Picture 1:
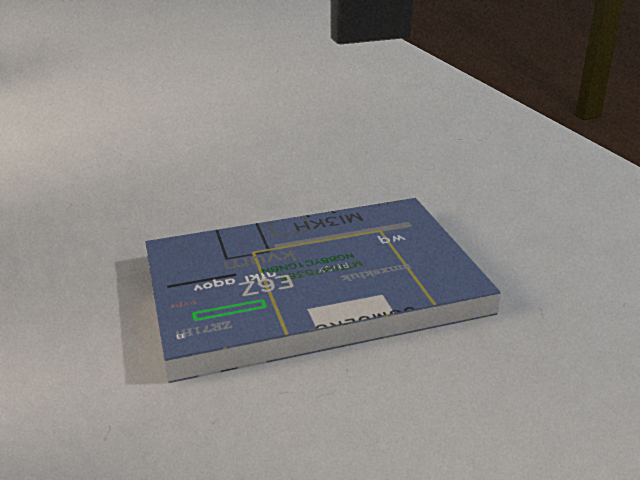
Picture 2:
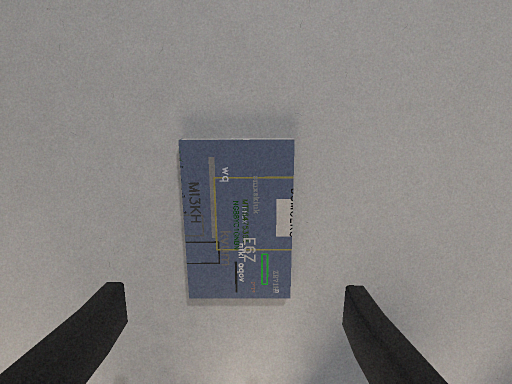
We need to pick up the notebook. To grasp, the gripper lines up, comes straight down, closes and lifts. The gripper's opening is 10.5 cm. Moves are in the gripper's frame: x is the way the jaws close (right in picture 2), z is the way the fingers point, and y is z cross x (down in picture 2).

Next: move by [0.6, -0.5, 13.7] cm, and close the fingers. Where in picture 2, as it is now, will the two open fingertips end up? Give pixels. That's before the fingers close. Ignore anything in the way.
[193, 206] and [311, 208]

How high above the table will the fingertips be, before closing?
-0.6 cm

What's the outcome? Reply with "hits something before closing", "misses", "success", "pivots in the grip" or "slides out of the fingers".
hits something before closing
